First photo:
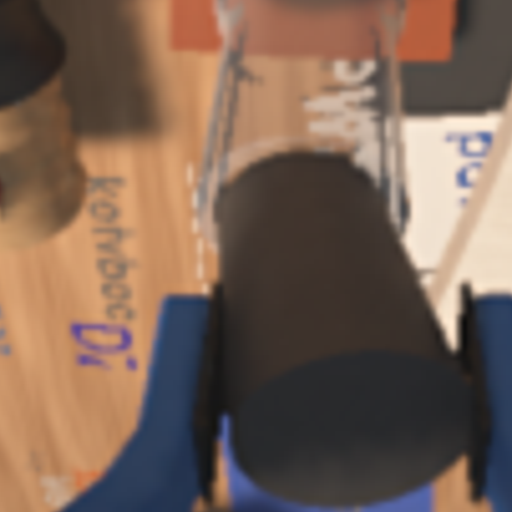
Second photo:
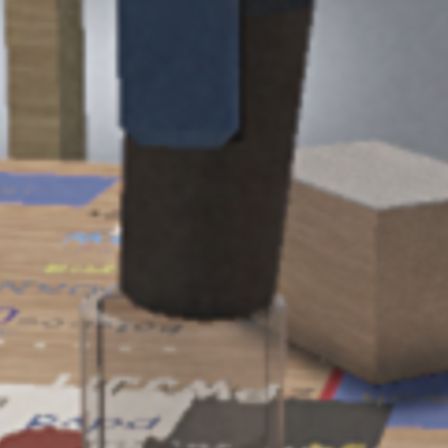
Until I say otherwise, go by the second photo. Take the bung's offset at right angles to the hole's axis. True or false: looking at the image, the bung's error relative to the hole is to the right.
True
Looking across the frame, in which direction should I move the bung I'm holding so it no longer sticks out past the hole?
To the left.
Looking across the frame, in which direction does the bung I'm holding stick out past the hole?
To the right.
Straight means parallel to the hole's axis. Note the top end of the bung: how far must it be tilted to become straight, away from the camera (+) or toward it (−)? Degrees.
10°
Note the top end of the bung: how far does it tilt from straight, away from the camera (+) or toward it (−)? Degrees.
-10°
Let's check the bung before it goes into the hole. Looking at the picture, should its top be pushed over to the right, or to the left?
Left
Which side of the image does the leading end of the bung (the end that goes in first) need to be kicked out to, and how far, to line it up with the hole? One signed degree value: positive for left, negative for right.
-5°
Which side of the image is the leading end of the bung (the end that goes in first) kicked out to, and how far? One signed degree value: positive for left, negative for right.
5°
